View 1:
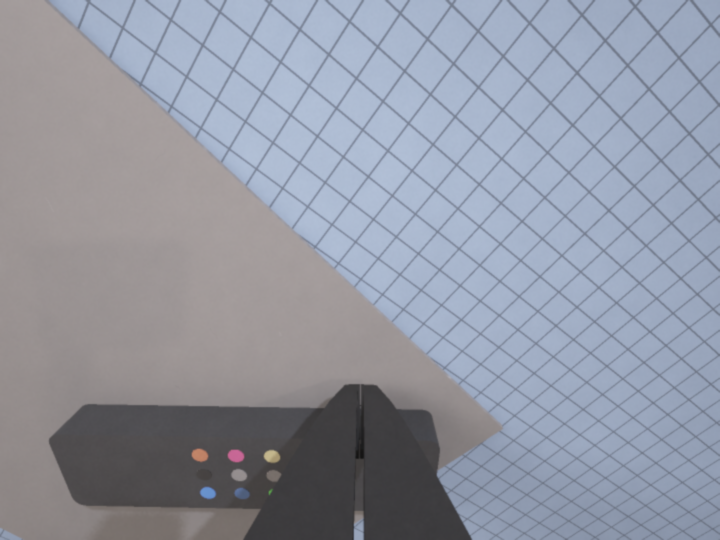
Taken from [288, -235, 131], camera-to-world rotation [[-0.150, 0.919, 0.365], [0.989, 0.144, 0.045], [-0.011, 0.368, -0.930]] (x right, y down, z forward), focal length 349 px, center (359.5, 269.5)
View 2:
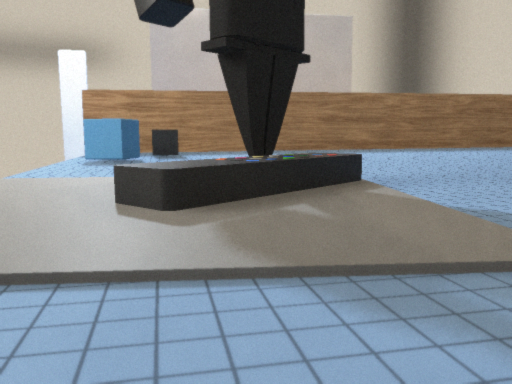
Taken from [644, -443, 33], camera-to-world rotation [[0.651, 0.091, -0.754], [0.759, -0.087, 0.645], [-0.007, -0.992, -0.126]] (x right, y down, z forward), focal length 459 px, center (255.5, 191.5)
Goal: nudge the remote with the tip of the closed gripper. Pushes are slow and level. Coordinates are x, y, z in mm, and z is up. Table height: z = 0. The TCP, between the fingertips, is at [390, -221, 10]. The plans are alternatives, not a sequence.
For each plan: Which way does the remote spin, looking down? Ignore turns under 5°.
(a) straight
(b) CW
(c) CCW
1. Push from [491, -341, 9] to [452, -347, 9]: b
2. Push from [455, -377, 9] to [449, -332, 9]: a
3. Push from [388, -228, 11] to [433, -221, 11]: b
